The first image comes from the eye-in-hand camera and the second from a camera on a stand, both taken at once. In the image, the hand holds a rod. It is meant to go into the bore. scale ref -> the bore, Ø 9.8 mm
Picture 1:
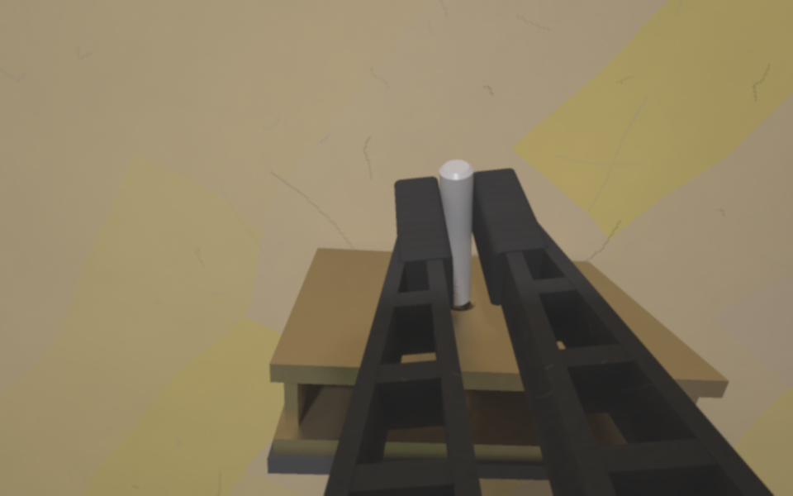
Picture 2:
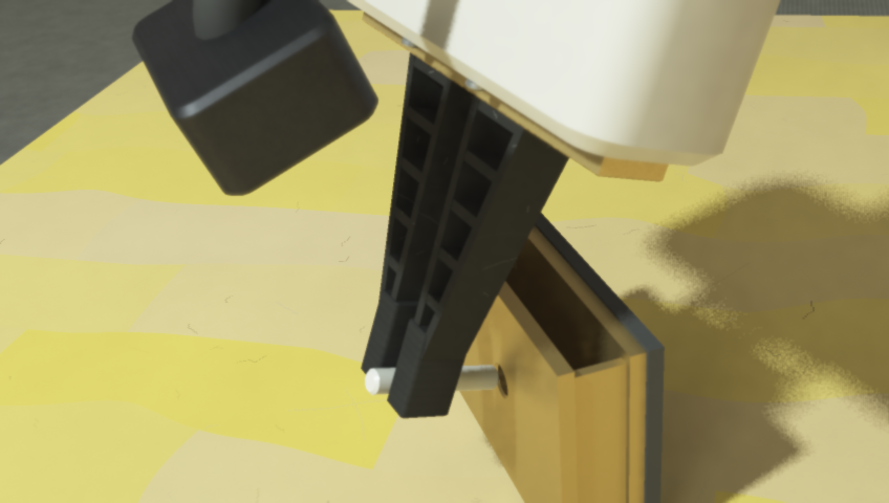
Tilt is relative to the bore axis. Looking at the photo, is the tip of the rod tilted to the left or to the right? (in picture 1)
To the right.
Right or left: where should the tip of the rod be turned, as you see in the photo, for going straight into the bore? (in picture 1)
left
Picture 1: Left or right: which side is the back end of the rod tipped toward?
Left
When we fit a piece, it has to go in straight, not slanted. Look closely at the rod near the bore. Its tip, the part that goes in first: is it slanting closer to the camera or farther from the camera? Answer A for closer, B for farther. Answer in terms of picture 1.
B
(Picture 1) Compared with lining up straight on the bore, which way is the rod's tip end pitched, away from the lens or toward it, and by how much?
Away from the lens, 23°
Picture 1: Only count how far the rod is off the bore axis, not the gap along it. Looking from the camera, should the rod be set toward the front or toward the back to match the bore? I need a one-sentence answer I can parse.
It should be set toward the back.
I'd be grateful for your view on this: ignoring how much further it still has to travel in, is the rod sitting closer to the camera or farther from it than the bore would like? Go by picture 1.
closer
